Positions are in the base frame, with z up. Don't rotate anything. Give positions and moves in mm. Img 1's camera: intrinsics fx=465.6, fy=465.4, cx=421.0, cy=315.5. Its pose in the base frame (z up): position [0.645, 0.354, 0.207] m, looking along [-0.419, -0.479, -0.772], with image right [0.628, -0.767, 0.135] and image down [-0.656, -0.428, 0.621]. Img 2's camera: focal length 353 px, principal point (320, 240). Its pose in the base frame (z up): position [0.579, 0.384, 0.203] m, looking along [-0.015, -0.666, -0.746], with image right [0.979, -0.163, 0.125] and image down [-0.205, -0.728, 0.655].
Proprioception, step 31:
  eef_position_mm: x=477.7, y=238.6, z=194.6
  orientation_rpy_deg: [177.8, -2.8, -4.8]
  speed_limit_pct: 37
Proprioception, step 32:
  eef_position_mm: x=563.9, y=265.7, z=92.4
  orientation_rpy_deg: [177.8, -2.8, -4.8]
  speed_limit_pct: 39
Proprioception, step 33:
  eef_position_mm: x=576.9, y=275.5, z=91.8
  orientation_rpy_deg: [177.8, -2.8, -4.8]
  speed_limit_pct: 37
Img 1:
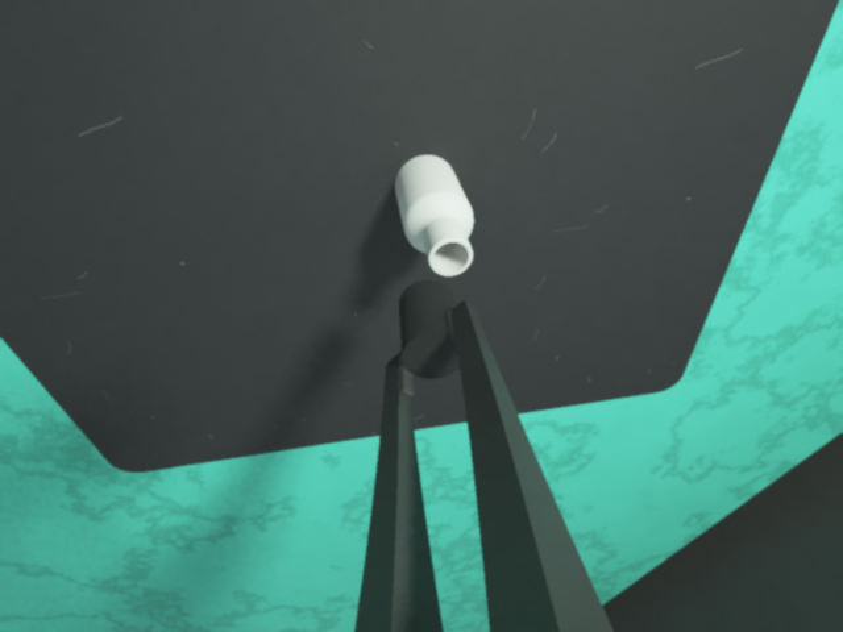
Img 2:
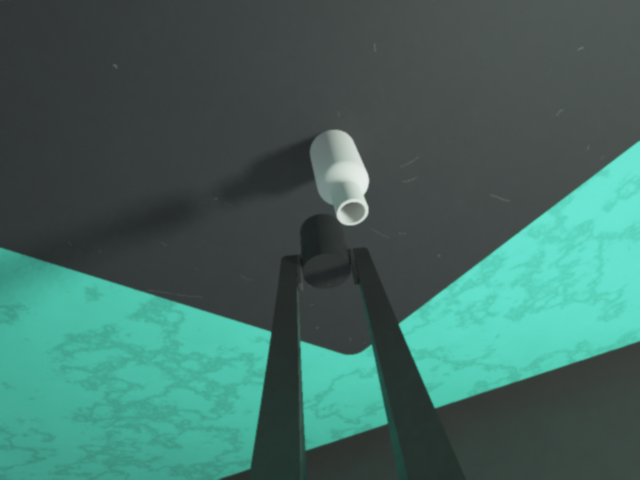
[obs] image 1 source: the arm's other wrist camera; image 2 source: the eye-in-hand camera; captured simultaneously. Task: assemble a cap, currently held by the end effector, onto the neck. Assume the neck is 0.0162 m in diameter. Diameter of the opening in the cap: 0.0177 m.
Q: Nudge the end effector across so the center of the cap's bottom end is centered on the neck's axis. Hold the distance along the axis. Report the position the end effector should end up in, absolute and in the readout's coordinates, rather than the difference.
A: x=593.7, y=276.6, z=91.8
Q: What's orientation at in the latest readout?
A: [177.8, -2.8, -4.8]
